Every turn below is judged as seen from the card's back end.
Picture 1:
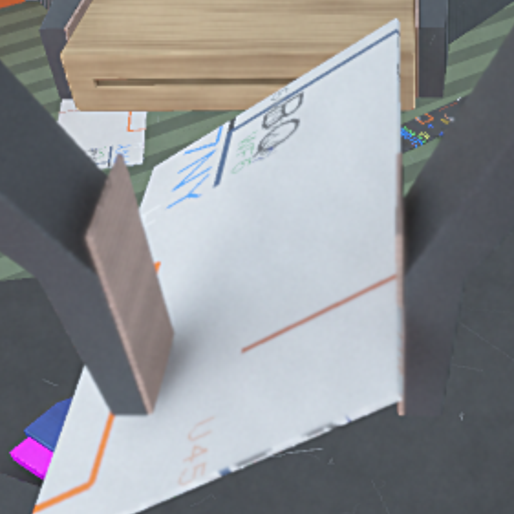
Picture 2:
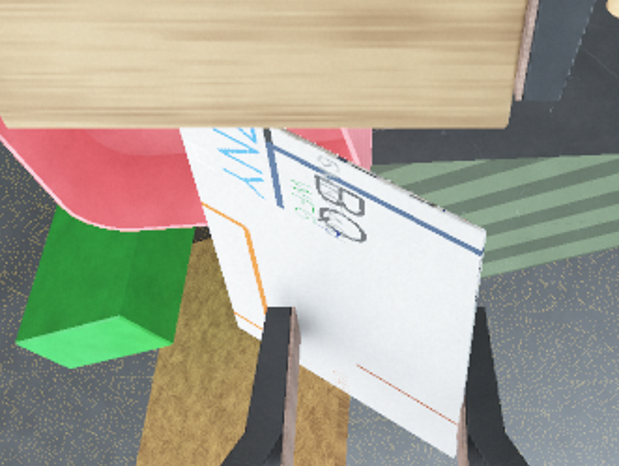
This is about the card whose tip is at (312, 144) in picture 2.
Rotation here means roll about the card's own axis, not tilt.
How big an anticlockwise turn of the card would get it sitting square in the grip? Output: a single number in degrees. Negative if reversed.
-31

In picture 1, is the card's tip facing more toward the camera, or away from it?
Away

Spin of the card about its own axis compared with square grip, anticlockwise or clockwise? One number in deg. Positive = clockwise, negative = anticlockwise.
-31
